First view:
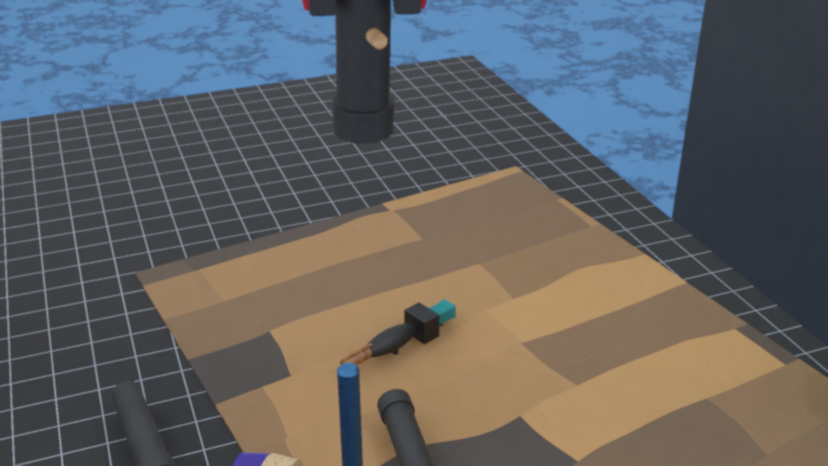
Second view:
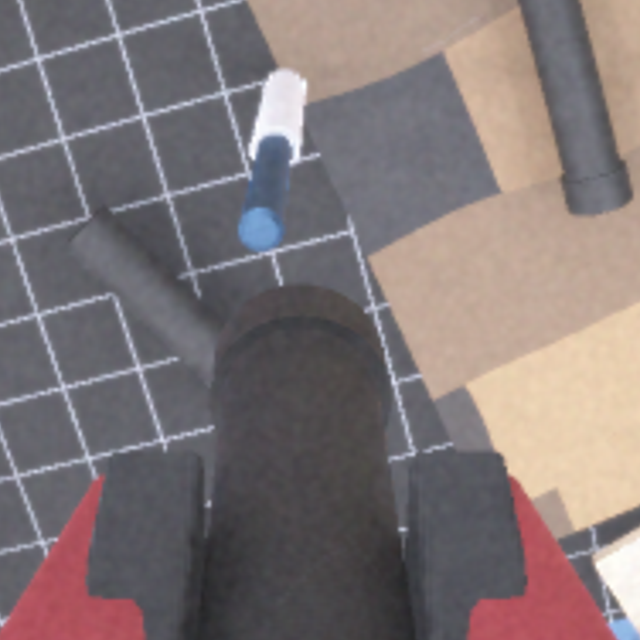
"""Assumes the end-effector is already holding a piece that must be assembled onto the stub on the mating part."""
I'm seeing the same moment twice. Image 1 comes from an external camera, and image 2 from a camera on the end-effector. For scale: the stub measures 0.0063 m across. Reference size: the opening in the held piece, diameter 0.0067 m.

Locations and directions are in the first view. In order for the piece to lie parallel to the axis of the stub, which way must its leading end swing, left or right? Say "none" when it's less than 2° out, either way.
none
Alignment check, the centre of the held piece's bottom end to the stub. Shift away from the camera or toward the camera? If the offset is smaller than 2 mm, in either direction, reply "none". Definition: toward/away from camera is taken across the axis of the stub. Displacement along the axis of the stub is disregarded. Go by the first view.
toward
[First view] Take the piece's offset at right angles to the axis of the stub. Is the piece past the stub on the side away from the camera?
Yes
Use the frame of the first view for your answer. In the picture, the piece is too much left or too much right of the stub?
Too much right
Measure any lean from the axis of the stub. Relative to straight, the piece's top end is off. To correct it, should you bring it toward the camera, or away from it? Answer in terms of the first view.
away
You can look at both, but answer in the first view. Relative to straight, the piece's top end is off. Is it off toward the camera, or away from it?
toward
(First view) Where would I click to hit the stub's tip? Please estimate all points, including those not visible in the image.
x=348, y=367
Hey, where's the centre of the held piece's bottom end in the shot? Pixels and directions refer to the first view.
x=363, y=130
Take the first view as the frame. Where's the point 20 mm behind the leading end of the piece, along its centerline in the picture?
x=363, y=54
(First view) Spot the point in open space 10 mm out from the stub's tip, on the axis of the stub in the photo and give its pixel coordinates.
x=346, y=338
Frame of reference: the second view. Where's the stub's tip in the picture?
x=260, y=231
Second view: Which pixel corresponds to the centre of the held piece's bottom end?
x=299, y=364
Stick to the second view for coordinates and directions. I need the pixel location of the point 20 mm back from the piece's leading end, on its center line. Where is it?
x=302, y=465
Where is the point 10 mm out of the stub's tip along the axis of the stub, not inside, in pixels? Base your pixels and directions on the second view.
x=257, y=251
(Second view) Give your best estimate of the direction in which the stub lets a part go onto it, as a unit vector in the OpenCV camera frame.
[0.01, -0.32, 0.95]
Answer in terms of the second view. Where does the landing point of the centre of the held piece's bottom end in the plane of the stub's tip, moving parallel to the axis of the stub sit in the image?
x=309, y=184
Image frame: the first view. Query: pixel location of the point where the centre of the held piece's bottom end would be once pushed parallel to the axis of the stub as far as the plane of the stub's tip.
x=370, y=351
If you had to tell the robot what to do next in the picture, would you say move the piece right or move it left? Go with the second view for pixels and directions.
I'd say move it left.
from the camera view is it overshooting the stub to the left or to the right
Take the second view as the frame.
to the right
